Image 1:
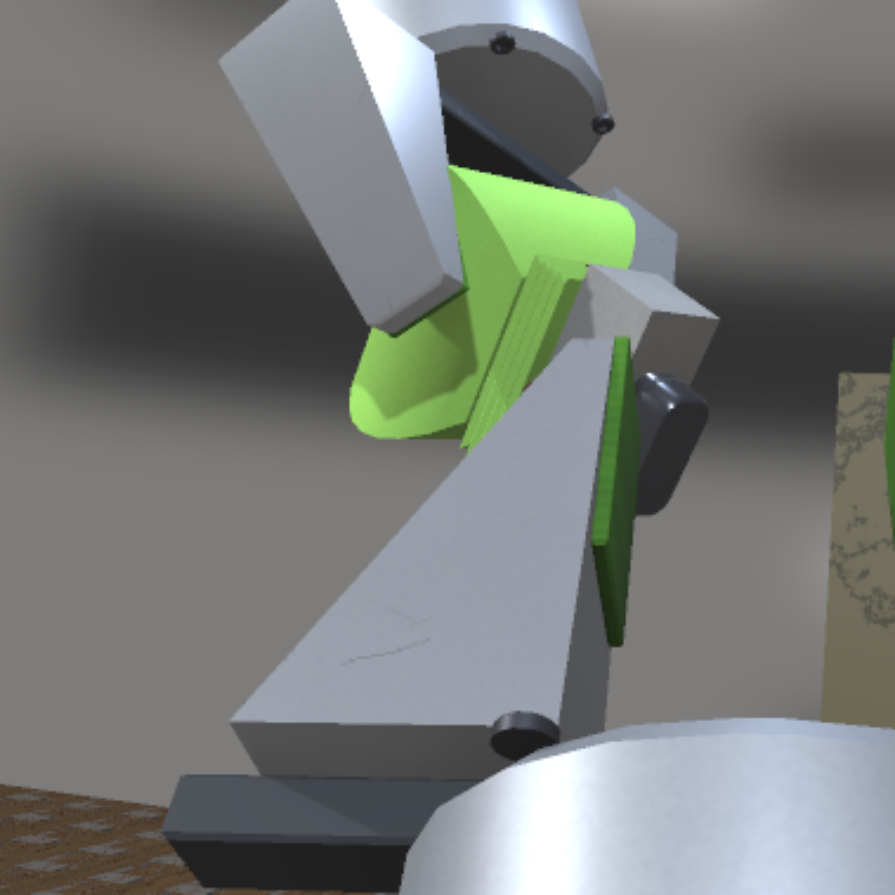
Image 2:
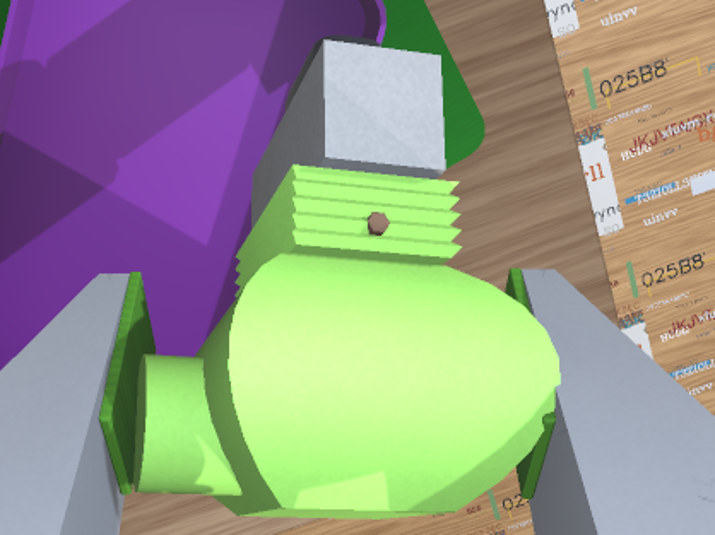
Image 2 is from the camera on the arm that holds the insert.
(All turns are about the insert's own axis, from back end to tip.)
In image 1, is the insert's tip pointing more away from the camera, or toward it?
Toward

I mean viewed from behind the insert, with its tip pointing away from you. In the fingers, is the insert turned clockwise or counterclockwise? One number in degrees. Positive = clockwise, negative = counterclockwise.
16.7
